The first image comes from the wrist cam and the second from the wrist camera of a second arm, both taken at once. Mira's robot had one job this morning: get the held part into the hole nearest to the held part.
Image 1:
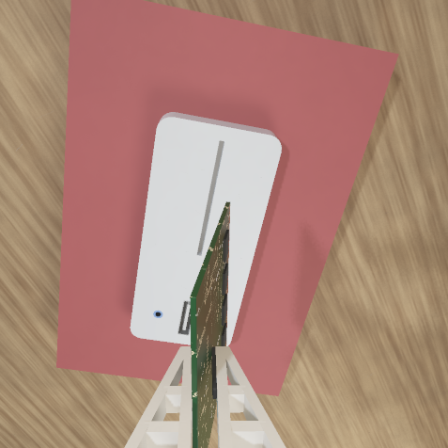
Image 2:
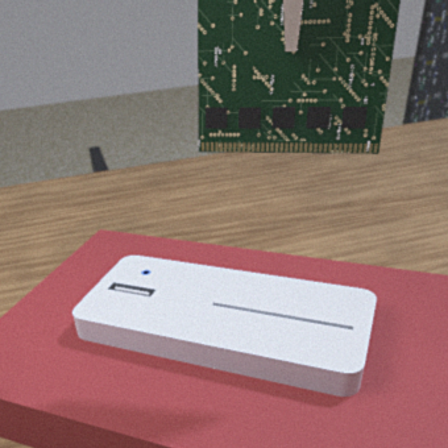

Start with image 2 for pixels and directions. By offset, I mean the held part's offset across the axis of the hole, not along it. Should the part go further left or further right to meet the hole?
right

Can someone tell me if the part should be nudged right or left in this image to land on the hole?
It should be nudged right.
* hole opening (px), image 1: (209, 201)
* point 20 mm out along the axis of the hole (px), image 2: (281, 284)
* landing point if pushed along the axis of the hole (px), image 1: (219, 203)
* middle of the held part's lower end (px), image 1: (226, 285)

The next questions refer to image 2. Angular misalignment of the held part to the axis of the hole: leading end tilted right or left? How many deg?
1° left
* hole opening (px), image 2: (279, 315)
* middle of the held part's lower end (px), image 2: (285, 152)
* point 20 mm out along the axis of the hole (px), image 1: (210, 215)
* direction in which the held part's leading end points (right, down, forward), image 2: [0.02, 0.90, 0.43]
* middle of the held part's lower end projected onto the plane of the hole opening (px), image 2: (277, 321)

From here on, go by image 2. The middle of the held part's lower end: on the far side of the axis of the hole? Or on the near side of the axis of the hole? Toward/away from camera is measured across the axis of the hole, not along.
near side

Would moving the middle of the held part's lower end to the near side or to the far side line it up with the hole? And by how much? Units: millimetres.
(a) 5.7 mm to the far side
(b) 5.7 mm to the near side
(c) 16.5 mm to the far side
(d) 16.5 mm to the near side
a
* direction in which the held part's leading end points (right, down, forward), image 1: [0.18, -0.41, 0.90]
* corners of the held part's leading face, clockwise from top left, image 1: (226, 205), (230, 205), (226, 353), (222, 352)
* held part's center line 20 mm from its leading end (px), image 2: (288, 101)

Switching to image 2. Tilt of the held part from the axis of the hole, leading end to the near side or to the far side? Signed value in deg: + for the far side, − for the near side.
-11

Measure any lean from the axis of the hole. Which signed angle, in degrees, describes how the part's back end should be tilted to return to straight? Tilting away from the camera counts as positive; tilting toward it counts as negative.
-11°
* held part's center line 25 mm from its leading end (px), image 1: (216, 323)

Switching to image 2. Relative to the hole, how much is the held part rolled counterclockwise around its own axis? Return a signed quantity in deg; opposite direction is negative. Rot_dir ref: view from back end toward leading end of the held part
10

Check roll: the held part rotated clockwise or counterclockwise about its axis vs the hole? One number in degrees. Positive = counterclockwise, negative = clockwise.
10
